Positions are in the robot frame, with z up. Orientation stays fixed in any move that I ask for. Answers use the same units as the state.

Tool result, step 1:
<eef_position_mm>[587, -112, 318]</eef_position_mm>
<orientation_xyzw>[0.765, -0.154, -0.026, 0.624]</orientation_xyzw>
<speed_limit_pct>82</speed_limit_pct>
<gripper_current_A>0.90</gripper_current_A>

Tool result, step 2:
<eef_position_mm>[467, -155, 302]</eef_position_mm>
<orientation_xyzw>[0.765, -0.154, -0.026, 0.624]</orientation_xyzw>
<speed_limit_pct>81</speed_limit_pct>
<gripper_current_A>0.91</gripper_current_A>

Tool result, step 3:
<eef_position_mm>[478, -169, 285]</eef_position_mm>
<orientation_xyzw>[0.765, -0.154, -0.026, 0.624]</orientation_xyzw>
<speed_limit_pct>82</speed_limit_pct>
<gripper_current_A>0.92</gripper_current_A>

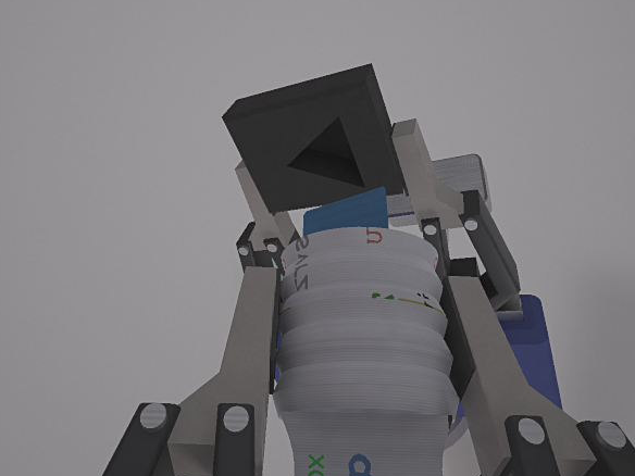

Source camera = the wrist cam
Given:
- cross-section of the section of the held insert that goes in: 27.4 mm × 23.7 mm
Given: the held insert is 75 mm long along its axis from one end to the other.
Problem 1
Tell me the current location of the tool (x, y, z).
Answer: [478, -169, 285]
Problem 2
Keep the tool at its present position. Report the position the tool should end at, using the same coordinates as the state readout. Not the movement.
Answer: [478, -169, 285]
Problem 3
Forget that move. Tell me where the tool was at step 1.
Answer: [587, -112, 318]
